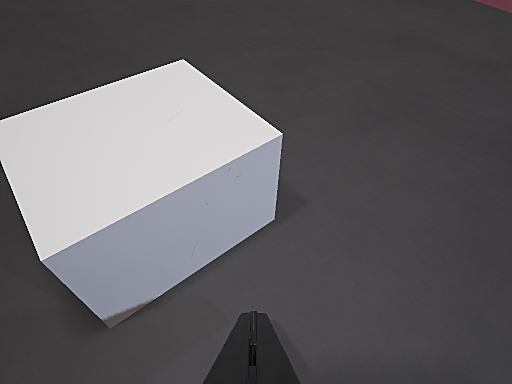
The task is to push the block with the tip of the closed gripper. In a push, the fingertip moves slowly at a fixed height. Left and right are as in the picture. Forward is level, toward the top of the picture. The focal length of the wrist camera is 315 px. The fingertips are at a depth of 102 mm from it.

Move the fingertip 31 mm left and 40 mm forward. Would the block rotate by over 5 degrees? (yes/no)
no

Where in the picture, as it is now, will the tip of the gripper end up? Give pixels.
[176, 219]

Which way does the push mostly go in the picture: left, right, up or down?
up

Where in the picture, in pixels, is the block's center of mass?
[150, 178]

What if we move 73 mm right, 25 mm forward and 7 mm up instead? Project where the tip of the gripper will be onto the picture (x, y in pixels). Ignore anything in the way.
[456, 245]
